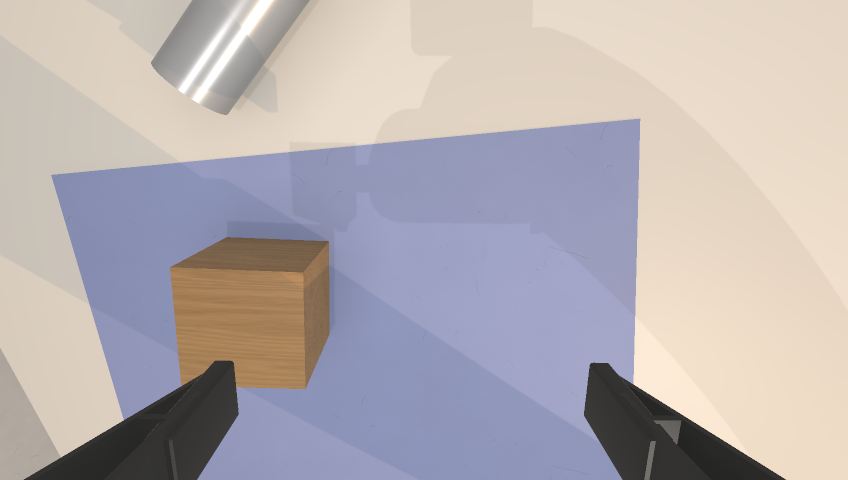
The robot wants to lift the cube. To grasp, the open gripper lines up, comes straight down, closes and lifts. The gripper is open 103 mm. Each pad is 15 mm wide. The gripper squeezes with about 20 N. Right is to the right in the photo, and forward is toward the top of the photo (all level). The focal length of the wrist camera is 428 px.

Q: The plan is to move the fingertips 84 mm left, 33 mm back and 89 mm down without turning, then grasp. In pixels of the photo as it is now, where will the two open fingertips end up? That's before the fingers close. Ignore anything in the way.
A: [148, 347] and [351, 349]

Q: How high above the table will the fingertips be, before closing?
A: 57 mm

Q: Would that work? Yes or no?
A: Yes
